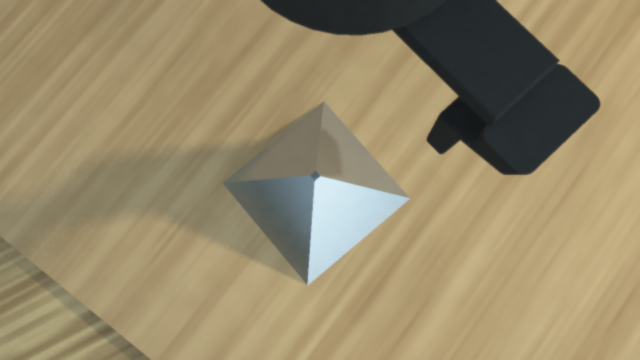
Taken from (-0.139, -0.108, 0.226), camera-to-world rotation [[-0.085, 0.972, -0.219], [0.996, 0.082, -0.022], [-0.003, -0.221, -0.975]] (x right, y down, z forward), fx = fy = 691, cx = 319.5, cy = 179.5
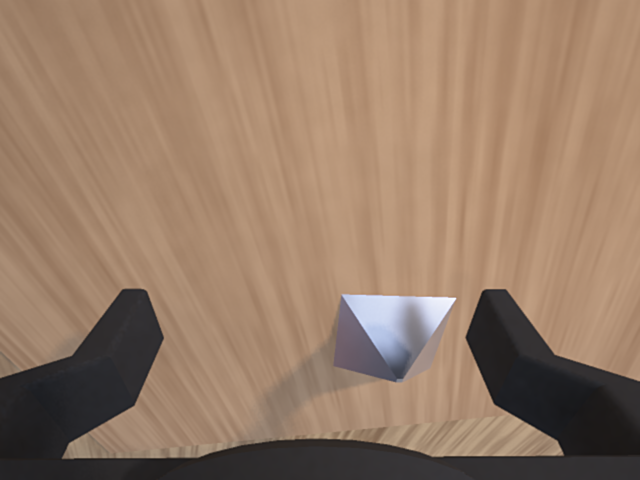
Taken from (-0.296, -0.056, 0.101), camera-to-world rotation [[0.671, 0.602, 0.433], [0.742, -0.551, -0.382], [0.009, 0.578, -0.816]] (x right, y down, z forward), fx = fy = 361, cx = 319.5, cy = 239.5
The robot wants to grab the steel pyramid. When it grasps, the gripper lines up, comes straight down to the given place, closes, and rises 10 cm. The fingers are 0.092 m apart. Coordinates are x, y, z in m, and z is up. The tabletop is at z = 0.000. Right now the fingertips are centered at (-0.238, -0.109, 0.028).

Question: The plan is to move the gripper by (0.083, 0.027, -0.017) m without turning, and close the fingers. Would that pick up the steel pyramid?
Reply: No.

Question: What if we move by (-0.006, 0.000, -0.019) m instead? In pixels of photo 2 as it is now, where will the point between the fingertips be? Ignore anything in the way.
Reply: (303, 263)
